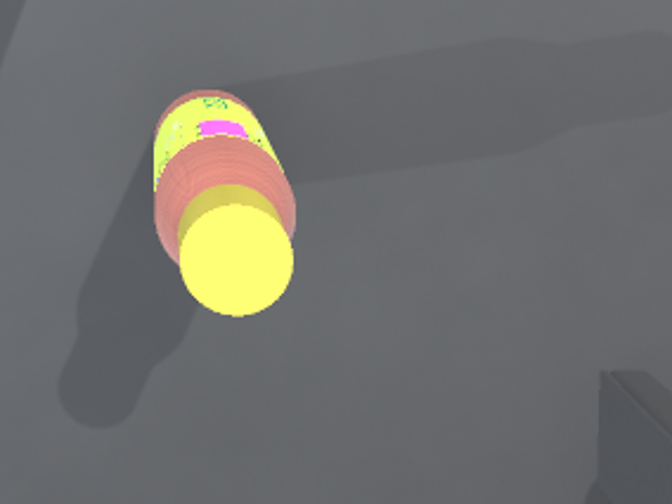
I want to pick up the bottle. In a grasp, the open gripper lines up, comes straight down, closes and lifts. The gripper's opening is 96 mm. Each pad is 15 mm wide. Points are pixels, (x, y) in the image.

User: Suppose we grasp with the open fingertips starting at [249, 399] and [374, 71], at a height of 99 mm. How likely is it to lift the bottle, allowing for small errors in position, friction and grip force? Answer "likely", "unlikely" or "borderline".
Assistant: unlikely
